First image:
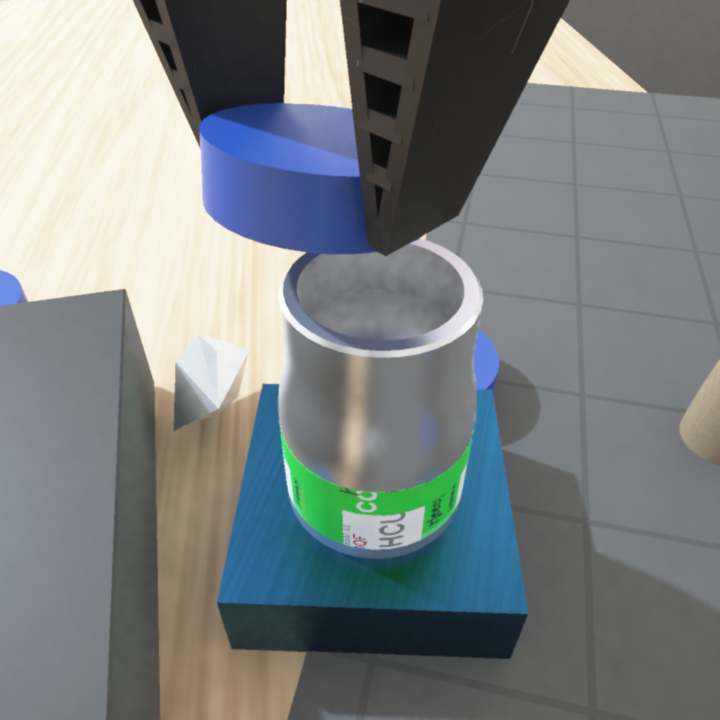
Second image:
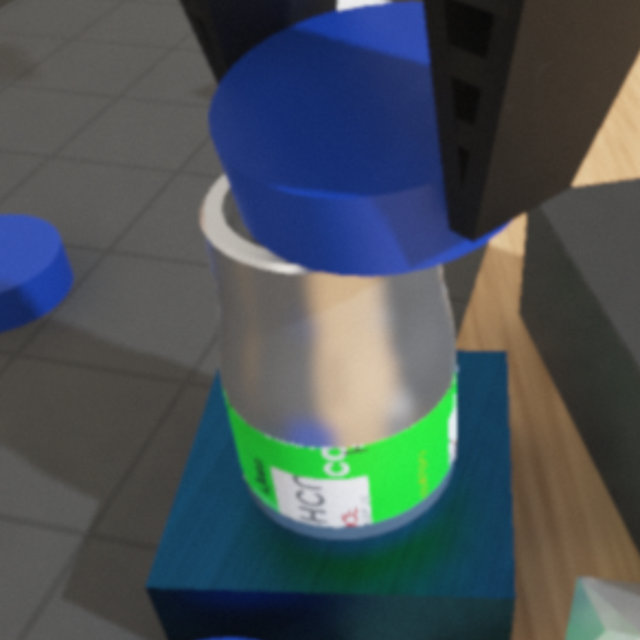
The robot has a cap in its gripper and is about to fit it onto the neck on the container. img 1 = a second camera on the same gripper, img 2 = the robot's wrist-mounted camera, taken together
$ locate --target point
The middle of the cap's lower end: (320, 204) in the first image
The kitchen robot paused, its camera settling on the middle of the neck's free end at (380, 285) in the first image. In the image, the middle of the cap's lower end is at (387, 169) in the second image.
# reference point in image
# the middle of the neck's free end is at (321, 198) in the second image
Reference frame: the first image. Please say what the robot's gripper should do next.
Tilt the cap's top 6 deg left and 8 deg to the near side, pivoting on its bottom. Move the cap 11.0 mm right and 10.4 mm to the near side. Then slide it straight on.
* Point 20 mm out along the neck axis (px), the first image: (383, 185)
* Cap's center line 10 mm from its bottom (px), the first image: (324, 150)
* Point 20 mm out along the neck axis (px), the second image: (307, 72)
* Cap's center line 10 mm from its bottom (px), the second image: (375, 106)
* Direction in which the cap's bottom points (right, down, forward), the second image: [0.10, 0.61, 0.78]
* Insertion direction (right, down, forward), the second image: [0.00, 0.73, 0.69]
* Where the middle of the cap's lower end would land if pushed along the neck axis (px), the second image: (390, 234)
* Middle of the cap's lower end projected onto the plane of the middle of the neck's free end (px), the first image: (322, 254)
